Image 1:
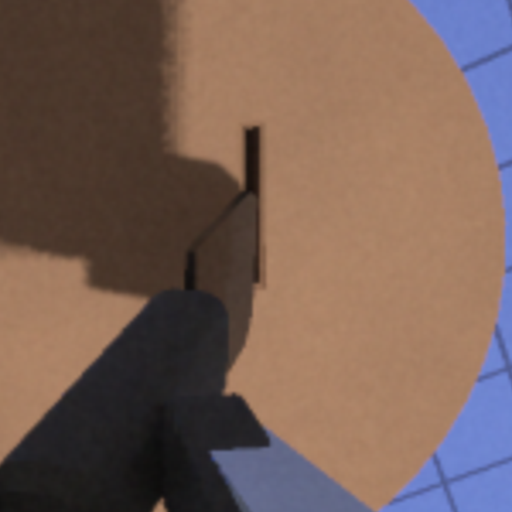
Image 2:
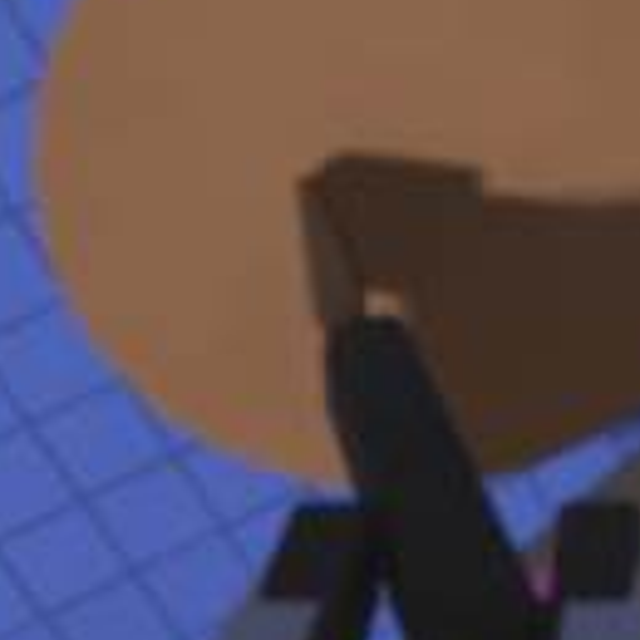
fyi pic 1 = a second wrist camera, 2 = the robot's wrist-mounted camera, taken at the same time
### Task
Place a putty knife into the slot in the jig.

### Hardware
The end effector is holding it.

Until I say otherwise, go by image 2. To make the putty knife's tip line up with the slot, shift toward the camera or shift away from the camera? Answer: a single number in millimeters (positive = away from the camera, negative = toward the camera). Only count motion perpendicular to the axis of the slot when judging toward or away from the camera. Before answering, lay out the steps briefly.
Tip at (309, 228), slot at (316, 252)
Gap along the axis ≈ 5.4 mm
Pushed straight in, it lands at (312, 215)
Its miss has a component of 37.1 px toward the camera
Scale that way ≈ 5.71 px/mm
Offset = 37.1 / 5.71 = 6.5 mm
So: 6.5
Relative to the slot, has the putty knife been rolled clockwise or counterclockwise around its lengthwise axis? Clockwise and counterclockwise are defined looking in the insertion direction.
clockwise
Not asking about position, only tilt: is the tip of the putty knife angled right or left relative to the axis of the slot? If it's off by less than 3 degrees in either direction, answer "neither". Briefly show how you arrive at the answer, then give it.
Tip at (309, 228)
50 mm back along its center line: (371, 381)
If it were straight, that would be at (277, 398)
The difference has a component of 90.6 px right
At about 8.33 px/mm, that's 90.6 / 8.33 = 10.9 mm
Its tail end leans asin(10.9 / 50) = 13° that way, so its tip points left
So: left
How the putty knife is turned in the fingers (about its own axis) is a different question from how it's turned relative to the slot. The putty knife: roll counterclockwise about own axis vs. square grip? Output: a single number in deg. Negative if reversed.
0
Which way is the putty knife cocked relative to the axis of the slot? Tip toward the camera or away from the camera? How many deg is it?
away, 3 degrees
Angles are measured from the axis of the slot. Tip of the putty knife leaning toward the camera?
No
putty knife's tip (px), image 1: (252, 257)
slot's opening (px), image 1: (251, 208)
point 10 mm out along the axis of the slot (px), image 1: (255, 221)
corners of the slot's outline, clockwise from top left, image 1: (243, 128), (259, 127), (260, 284), (245, 285)
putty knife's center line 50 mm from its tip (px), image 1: (181, 354)
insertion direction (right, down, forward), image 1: [0.08, -0.43, 0.90]
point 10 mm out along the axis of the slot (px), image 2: (311, 280)
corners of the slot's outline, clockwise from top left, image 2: (299, 181), (314, 180), (332, 321), (317, 323)
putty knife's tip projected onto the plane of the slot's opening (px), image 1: (251, 249)
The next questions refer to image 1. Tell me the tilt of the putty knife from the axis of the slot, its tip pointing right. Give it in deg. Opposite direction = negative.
13
